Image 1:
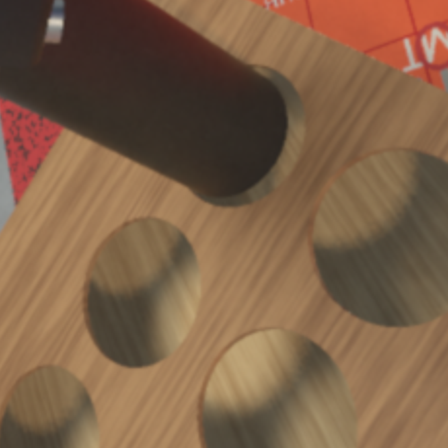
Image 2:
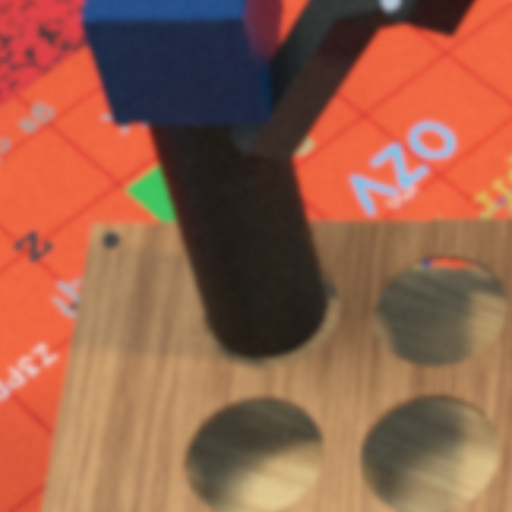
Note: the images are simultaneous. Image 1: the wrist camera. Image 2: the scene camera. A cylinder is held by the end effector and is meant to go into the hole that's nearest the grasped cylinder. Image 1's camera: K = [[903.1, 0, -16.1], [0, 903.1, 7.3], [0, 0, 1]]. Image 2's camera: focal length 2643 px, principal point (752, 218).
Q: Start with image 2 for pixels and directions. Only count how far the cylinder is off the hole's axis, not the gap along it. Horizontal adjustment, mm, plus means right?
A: 0.7 mm

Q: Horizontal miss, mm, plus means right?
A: -0.7 mm

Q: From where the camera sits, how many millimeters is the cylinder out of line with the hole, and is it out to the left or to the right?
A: 0.7 mm, to the left
